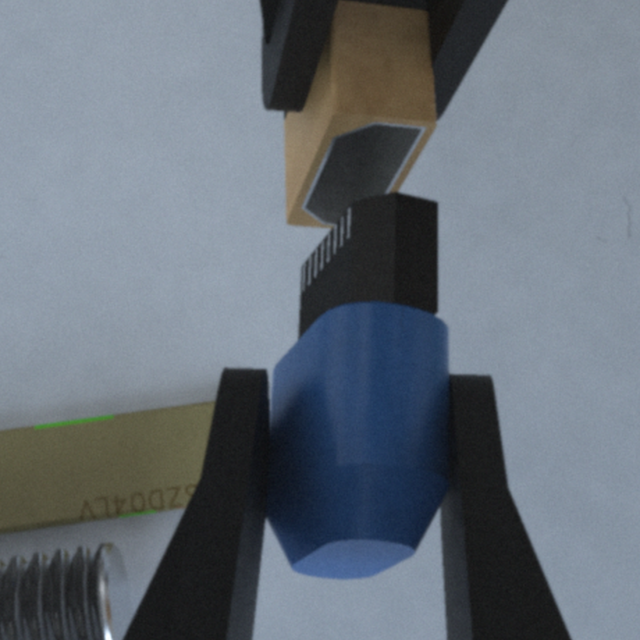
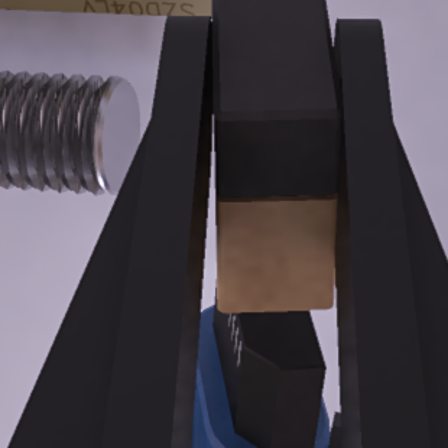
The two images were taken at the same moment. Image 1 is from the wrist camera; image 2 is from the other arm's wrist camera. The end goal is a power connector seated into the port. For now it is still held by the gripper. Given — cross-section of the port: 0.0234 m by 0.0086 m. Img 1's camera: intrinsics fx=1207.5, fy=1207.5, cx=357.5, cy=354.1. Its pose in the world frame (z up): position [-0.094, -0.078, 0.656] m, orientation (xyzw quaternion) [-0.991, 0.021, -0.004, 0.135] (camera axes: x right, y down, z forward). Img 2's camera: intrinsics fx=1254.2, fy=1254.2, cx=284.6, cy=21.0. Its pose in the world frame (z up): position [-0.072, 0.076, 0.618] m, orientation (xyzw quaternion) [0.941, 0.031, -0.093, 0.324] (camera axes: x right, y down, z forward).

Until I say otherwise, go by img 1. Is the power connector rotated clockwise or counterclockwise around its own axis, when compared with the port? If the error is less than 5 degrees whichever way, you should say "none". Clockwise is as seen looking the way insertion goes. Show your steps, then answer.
Across its leading end, its midline runs from (326, 233) to (393, 248)
Matched to the port, that would run from (325, 235) to (395, 245)
So it's rolled about 8° clockwise
Final answer: Clockwise
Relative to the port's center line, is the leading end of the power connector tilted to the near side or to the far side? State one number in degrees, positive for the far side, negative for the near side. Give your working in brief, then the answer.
Leading end at (360, 240)
30 mm back along its center line: (353, 502)
If it were straight, that would be at (372, 506)
The difference has a component of 3.6 px to the near side
At about 2.3 px/mm, that's 3.6 / 2.3 = 1.6 mm
Its rear end leans asin(1.6 / 30) = 3° that way, so its leading end points to the far side
Final answer: 3
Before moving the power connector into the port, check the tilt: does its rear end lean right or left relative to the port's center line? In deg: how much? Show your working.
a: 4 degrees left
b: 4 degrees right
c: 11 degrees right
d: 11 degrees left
Leading end at (360, 240)
30 mm back along its center line: (353, 502)
If it were straight, that would be at (372, 506)
The difference has a component of 19.5 px left
At about 9.86 px/mm, that's 19.5 / 9.86 = 2.0 mm
Its rear end leans asin(2.0 / 30) = 4° that way, so its leading end points right
Final answer: a
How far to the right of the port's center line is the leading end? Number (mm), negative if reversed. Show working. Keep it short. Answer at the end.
Leading end at (360, 240), port at (356, 177)
Gap along the axis ≈ 8.7 mm
Pushed straight in, it lands at (357, 171)
Its miss has a component of 1.4 px right
Scale that way ≈ 8.79 px/mm
Offset = 1.4 / 8.79 = 0.2 mm
Final answer: 0.2
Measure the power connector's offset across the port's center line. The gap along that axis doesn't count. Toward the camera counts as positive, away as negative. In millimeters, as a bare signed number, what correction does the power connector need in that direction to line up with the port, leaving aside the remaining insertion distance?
-1.6
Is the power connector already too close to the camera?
Yes
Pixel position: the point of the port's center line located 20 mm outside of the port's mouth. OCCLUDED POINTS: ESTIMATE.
(363, 340)
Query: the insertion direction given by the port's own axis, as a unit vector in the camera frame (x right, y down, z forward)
[-0.04, -0.94, 0.35]
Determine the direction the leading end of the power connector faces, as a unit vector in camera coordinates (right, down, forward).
[0.03, -0.92, 0.40]
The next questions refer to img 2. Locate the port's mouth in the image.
(269, 219)
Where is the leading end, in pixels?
(267, 289)
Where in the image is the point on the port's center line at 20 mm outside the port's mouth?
(268, 350)
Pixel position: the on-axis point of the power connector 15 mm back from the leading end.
(256, 386)
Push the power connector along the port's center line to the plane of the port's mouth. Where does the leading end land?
(268, 229)
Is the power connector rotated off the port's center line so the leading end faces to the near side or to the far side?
Far side
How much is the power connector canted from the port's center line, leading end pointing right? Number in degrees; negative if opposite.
4
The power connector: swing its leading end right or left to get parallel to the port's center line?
Left
